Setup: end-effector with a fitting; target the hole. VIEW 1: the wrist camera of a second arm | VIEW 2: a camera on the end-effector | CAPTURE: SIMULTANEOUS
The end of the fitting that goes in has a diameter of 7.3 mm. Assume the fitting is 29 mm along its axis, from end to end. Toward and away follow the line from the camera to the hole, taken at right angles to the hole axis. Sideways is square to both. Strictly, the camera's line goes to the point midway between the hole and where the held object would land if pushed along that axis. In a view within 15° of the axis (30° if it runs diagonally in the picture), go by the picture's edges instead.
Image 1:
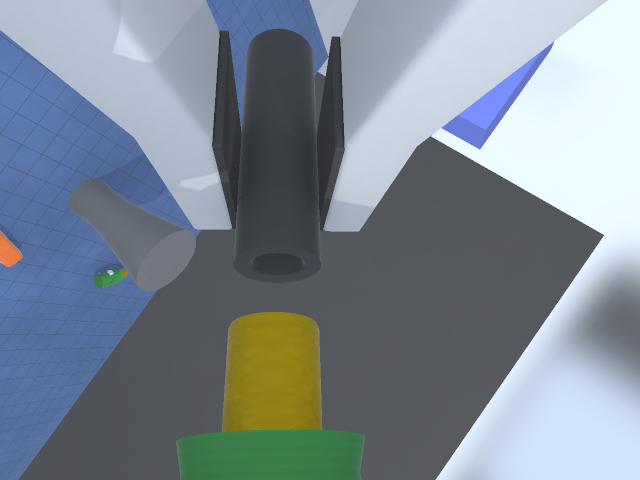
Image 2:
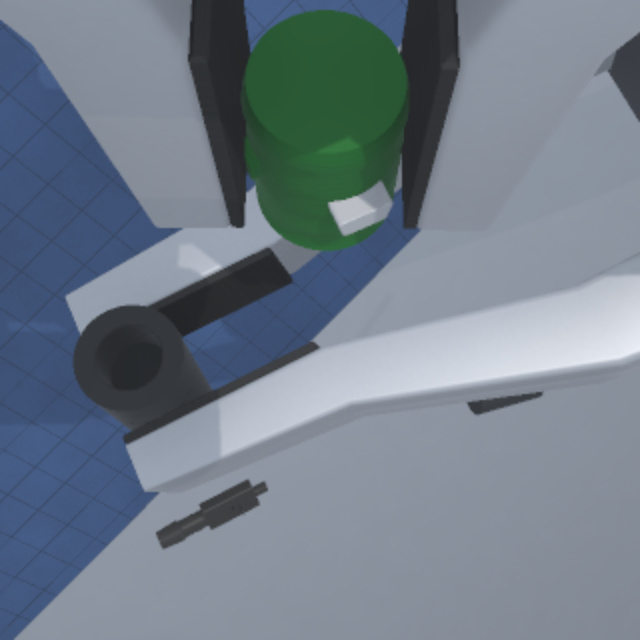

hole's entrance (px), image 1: (277, 265)
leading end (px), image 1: (274, 326)
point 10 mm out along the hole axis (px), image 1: (276, 332)
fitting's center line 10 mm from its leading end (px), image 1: (272, 463)
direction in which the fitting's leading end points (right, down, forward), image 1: [-0.03, -0.88, 0.47]
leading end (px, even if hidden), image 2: (325, 217)
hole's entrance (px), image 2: (128, 357)
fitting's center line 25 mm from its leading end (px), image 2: (326, 104)
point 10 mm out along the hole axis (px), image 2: (110, 336)
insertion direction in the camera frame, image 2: [-0.08, 0.32, 0.94]
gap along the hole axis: 17.3 mm
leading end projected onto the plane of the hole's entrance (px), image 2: (324, 268)
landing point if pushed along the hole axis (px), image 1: (276, 155)
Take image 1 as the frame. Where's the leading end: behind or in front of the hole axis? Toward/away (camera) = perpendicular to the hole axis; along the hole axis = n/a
in front
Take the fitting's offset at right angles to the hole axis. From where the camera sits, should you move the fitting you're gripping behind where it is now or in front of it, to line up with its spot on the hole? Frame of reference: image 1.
Behind
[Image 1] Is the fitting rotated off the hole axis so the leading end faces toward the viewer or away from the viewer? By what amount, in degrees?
0°
